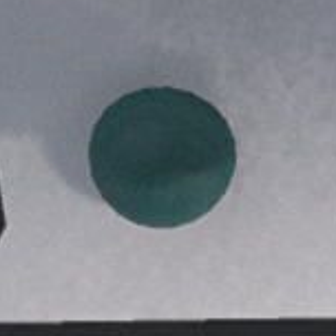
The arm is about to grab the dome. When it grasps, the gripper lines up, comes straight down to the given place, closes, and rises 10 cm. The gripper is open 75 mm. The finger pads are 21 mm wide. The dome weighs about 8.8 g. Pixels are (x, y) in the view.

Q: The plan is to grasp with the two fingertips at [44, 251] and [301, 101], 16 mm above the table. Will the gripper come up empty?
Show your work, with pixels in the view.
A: Way in: clear.
The fingers overlap it by 3 mm from their tips.
They meet a corner or a slope.
That's too steep for friction to hold.
Answer: Yes
